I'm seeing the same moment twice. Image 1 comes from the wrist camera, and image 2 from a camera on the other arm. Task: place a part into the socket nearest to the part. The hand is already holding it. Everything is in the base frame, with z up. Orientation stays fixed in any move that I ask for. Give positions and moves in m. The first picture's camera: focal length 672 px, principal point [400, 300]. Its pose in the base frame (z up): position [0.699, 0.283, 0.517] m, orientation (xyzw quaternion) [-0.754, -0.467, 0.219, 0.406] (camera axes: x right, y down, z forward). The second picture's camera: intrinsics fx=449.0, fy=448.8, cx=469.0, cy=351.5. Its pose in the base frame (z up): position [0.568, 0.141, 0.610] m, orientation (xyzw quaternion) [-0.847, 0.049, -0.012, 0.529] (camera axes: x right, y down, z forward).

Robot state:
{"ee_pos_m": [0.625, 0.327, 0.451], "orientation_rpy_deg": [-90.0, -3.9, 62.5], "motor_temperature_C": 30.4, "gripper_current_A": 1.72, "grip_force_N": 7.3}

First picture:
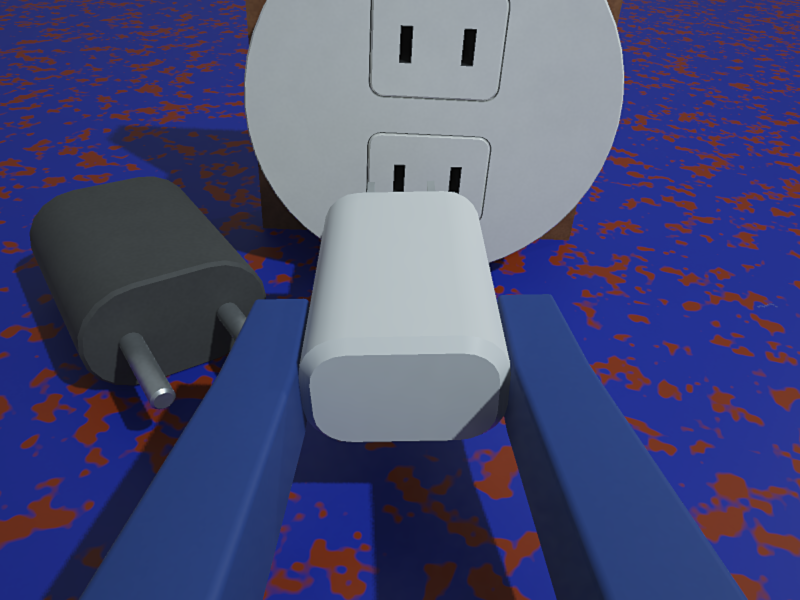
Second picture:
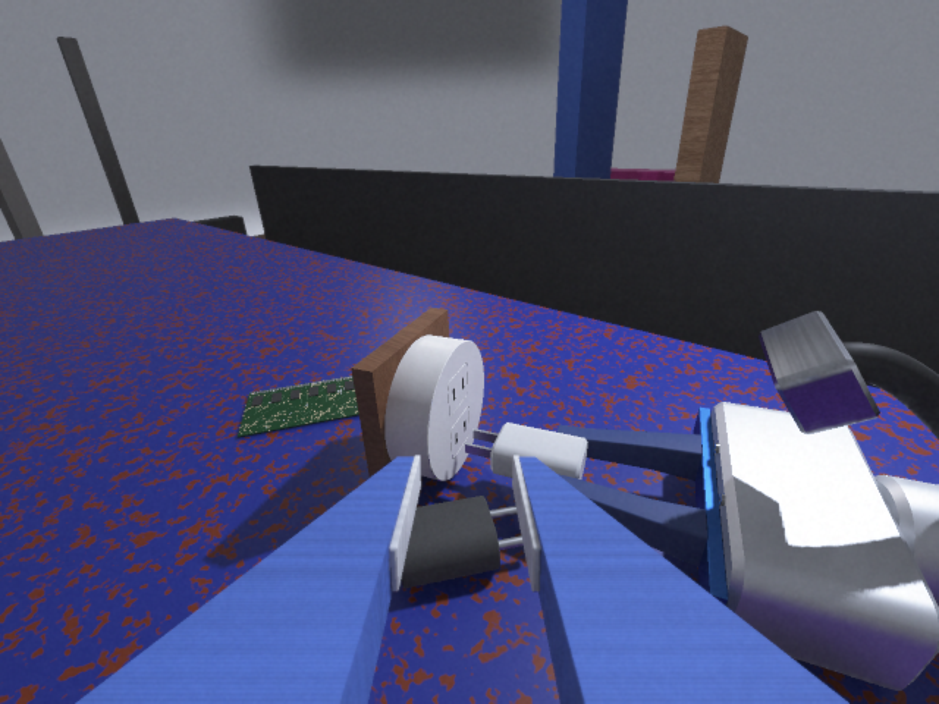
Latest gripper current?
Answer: 1.72 A

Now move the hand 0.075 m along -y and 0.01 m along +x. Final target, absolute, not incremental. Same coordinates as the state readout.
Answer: [0.635, 0.252, 0.451]
